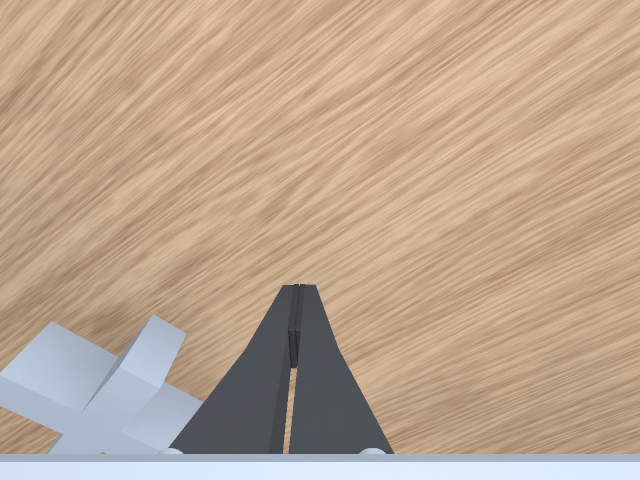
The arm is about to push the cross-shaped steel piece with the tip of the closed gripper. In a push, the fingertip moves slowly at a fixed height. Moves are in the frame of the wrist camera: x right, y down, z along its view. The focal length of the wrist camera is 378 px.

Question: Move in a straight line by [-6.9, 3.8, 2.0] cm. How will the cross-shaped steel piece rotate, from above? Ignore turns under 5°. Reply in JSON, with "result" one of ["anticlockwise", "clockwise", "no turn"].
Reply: {"result": "anticlockwise"}

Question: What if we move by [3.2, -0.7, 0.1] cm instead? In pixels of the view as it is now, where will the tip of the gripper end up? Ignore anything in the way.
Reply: [388, 282]
